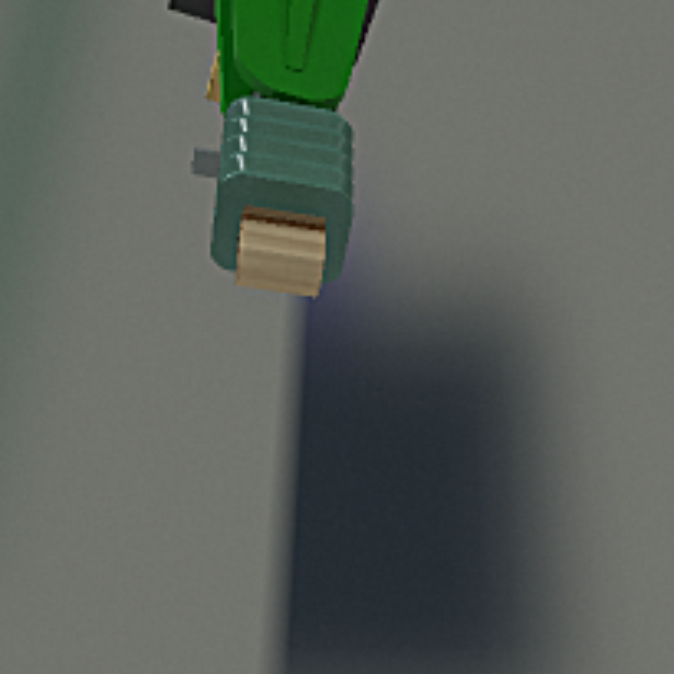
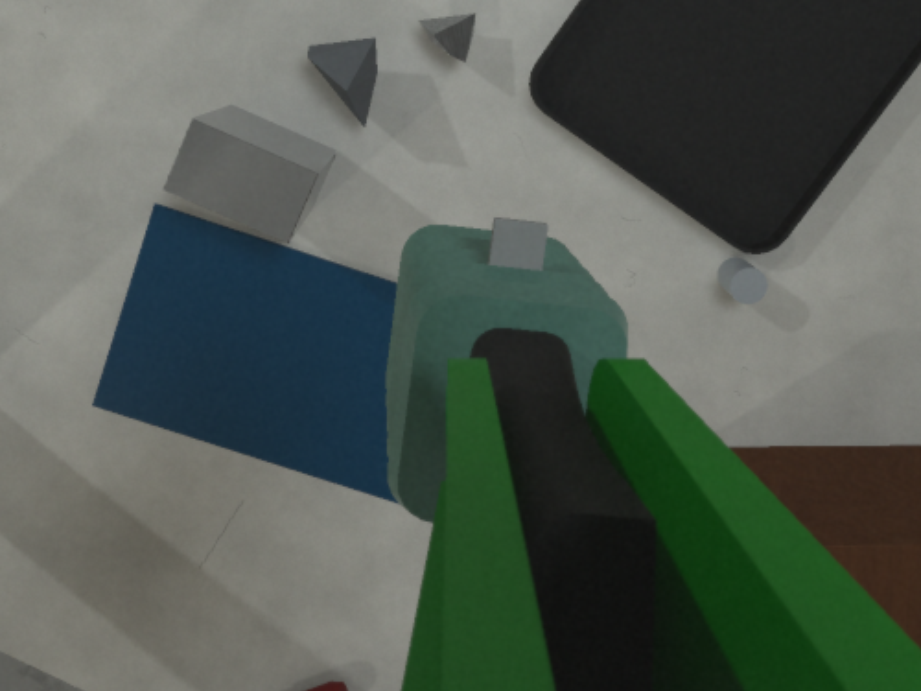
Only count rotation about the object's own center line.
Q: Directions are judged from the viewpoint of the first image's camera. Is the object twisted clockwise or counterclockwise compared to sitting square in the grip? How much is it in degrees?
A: counterclockwise, 7°
